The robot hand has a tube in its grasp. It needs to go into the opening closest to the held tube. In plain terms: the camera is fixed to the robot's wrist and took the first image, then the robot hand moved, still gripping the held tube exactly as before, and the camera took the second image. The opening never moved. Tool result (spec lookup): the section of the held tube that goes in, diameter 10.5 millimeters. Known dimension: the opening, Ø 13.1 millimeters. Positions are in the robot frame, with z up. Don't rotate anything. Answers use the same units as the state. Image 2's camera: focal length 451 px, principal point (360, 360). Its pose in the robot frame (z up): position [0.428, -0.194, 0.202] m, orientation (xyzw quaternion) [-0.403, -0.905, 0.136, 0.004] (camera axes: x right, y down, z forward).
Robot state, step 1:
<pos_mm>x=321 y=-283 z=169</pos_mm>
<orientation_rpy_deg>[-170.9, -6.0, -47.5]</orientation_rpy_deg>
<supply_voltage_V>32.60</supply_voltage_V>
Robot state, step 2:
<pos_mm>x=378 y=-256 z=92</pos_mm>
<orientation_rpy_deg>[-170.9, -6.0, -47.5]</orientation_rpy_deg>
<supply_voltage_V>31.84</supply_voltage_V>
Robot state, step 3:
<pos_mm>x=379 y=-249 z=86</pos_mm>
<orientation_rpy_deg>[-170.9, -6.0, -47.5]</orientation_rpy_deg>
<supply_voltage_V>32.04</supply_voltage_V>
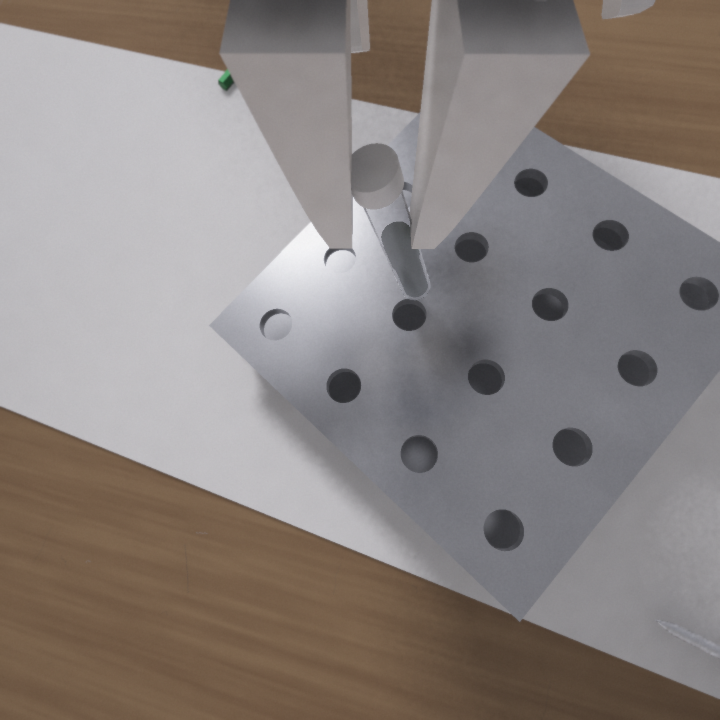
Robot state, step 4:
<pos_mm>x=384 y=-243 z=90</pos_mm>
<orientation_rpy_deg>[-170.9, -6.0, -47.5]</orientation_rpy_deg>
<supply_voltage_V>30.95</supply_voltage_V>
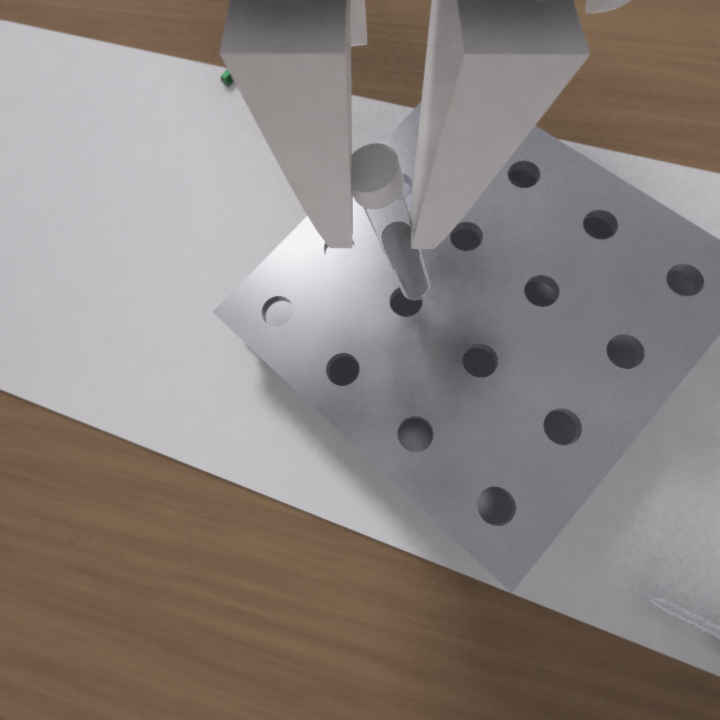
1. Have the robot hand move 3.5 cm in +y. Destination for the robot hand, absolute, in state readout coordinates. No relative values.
x=384 y=-208 z=90

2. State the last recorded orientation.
[-170.9, -6.0, -47.5]

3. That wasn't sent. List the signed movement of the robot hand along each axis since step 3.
x=5 y=6 z=4

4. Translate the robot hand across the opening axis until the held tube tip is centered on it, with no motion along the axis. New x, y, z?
x=386 y=-246 z=90
